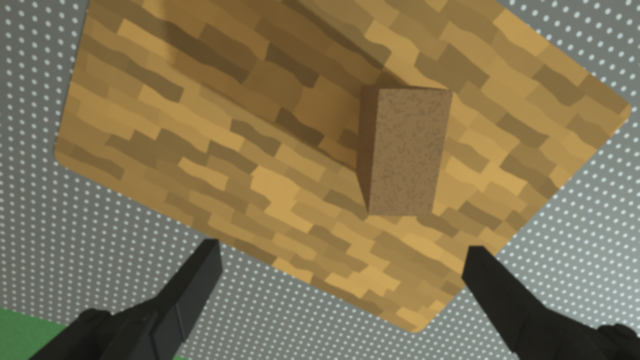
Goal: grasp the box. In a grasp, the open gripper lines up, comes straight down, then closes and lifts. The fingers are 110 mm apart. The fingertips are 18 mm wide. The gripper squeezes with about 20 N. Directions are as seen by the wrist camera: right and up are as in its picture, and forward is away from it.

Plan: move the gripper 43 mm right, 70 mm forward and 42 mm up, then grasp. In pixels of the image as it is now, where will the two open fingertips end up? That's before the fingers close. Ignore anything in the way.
[317, 168] and [473, 172]

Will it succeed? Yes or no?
Yes

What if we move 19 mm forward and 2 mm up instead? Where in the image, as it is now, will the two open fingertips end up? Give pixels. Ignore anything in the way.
[234, 241] and [445, 247]

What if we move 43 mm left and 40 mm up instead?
[126, 166] and [369, 172]
